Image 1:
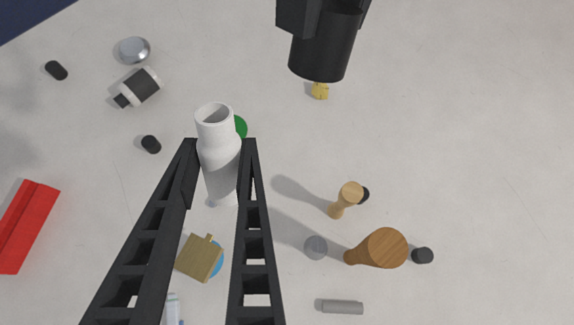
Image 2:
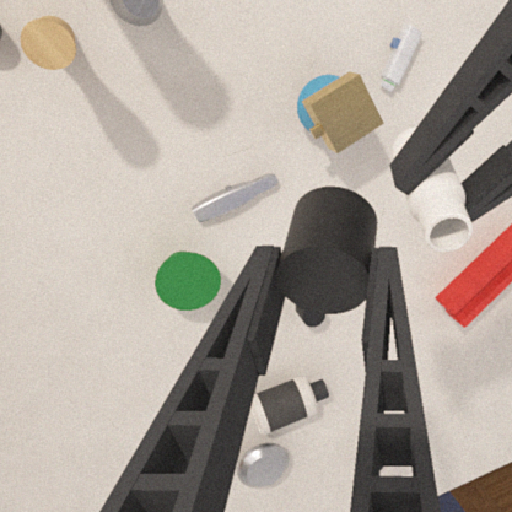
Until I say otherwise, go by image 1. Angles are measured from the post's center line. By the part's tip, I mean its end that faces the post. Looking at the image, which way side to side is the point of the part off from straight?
Left
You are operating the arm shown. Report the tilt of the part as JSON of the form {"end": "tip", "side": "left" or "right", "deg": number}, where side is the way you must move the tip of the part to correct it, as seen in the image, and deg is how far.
{"end": "tip", "side": "right", "deg": 10}
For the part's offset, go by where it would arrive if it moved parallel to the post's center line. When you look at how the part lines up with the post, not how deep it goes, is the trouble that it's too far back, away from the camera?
Yes
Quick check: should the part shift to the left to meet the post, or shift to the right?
It should shift to the left.
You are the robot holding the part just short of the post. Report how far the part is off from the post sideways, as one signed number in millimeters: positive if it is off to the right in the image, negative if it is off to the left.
+32 mm
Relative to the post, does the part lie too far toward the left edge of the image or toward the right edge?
It lies too far toward the right edge.
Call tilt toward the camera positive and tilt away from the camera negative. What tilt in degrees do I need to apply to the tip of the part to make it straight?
-9°
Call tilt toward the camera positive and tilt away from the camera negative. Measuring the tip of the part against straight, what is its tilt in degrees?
+9°
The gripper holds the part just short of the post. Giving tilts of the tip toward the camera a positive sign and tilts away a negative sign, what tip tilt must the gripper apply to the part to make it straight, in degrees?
-9°
